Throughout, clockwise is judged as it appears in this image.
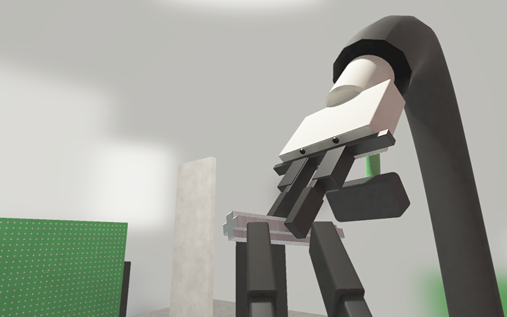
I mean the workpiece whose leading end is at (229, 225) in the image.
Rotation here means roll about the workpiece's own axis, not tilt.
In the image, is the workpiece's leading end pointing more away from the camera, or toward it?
toward

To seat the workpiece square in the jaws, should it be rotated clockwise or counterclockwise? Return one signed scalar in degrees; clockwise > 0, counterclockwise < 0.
17

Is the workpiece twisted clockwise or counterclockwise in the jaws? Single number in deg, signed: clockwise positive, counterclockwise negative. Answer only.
-17
